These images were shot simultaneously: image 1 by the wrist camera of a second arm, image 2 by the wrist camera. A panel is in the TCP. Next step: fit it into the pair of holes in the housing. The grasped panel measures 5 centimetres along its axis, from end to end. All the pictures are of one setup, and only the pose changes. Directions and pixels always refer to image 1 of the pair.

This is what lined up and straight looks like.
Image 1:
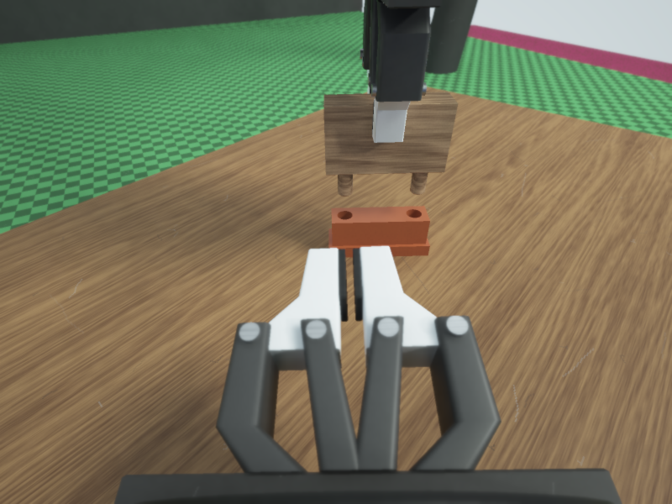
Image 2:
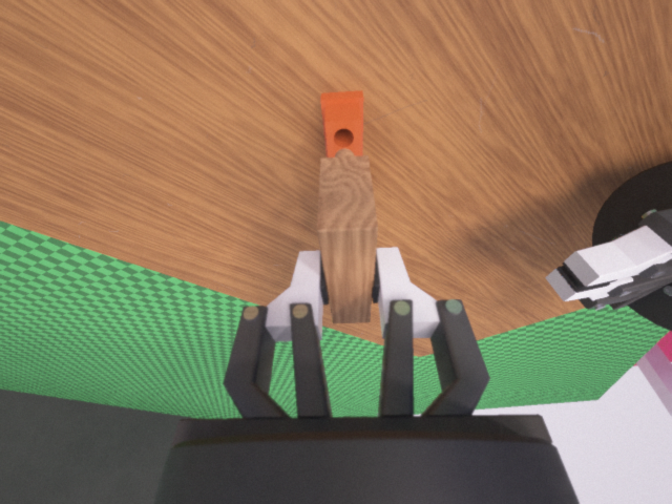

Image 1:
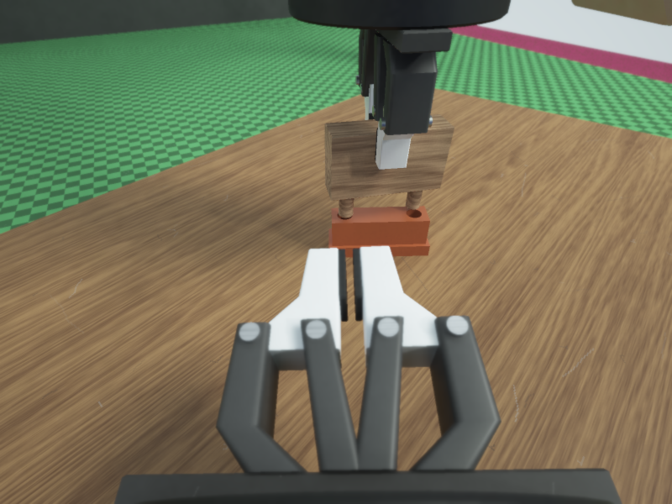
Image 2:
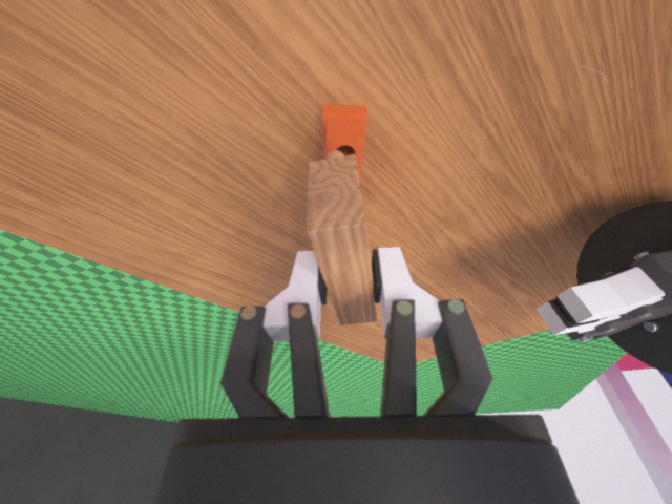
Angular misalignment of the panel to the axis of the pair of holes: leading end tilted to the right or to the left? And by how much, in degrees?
left, 2 deg

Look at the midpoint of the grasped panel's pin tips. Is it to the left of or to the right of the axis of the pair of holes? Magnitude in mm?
left, 0.1 mm

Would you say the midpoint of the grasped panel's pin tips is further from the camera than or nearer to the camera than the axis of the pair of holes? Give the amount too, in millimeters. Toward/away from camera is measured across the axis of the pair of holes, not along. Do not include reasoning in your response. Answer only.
further, 0.2 mm

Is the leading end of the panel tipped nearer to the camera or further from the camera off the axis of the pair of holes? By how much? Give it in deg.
further, 2 deg

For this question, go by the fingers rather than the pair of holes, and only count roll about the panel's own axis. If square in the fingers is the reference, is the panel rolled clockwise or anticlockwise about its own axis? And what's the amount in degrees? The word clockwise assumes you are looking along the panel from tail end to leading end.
anticlockwise, 6 deg
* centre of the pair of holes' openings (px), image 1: (379, 214)
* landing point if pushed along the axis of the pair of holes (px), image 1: (379, 214)
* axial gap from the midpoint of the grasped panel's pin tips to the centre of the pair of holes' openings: 2.7 mm

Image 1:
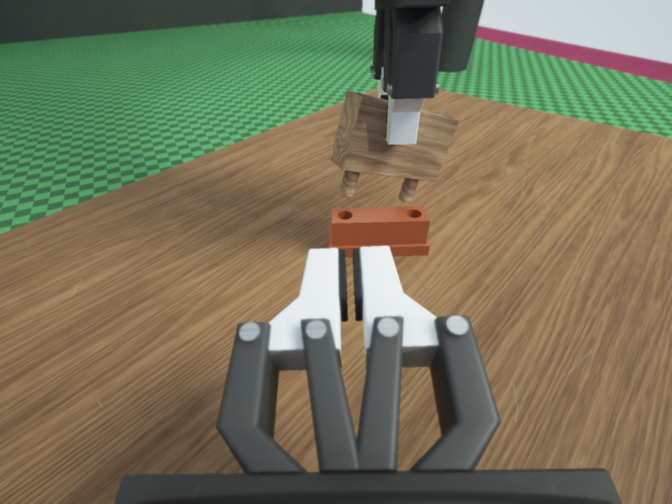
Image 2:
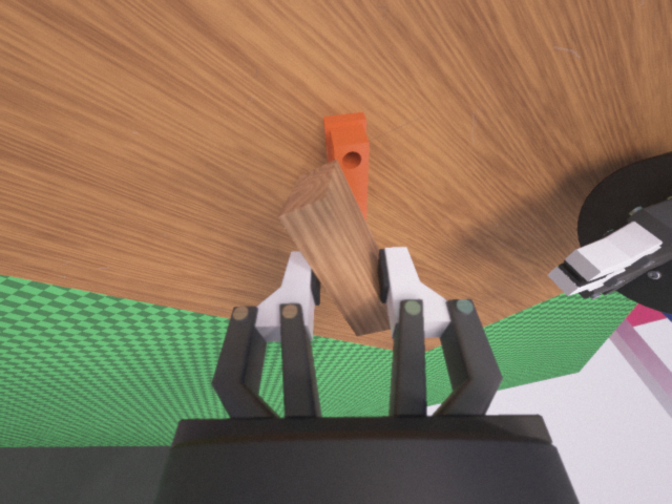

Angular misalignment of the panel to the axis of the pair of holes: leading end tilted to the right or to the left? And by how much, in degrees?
left, 13 deg

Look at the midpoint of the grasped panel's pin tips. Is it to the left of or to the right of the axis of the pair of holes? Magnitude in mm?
left, 2.4 mm

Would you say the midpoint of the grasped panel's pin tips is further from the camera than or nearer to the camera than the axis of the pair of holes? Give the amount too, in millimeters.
further, 1.8 mm

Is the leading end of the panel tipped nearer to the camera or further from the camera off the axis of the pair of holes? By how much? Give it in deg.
nearer, 14 deg

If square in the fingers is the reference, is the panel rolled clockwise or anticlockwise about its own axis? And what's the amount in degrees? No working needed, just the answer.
anticlockwise, 22 deg
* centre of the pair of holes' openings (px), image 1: (379, 214)
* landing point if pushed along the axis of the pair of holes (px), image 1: (375, 212)
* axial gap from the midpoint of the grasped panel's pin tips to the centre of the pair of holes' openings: 9.7 mm

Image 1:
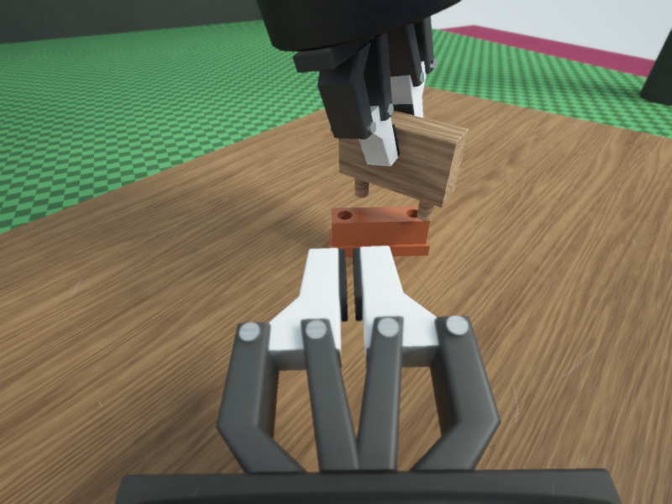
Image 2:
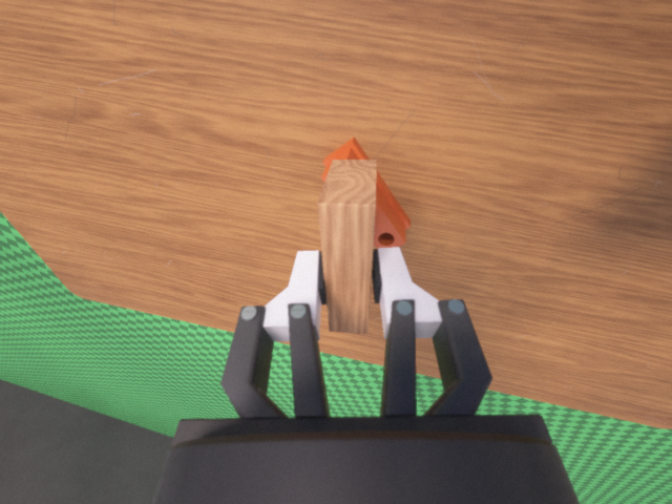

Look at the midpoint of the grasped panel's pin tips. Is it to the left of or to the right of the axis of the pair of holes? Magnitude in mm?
right, 6.5 mm

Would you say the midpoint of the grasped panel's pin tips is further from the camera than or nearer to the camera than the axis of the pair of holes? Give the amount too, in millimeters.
further, 1.6 mm

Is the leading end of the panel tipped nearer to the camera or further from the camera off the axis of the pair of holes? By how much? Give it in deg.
further, 4 deg

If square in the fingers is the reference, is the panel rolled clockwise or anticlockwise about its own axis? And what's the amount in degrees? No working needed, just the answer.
clockwise, 1 deg
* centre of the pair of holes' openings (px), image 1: (379, 214)
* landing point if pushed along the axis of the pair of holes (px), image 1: (390, 213)
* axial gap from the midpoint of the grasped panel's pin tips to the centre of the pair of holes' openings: 5.6 mm

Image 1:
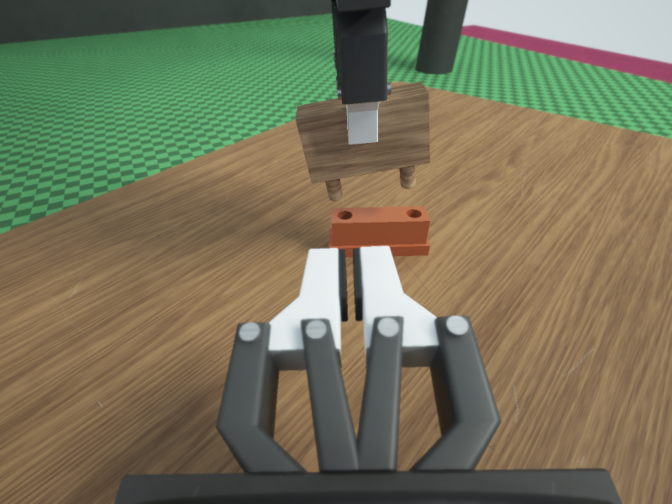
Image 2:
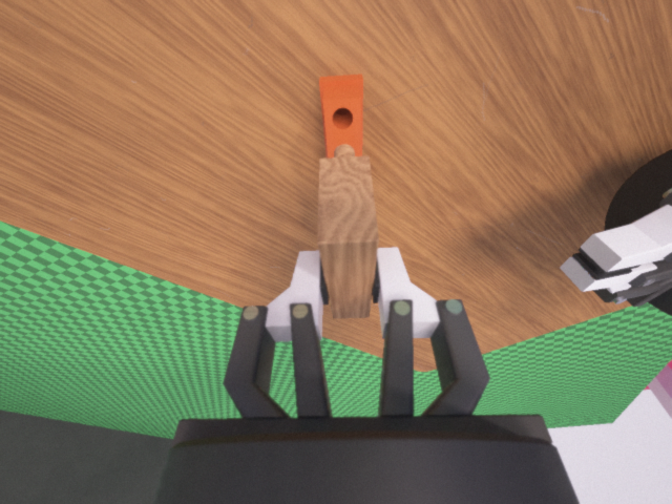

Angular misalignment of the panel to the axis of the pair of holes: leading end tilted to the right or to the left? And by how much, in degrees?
right, 10 deg

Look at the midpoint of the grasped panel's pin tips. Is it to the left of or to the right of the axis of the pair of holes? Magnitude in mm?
left, 5.1 mm

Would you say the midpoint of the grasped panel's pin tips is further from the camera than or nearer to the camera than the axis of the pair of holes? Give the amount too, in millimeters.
nearer, 0.8 mm

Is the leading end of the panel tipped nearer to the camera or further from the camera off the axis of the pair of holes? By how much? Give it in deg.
further, 1 deg

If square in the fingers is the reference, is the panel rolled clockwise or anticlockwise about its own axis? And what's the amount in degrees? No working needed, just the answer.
0 deg
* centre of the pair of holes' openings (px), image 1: (379, 214)
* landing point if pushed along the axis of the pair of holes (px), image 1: (370, 214)
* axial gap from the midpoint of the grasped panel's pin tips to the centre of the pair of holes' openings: 15.1 mm
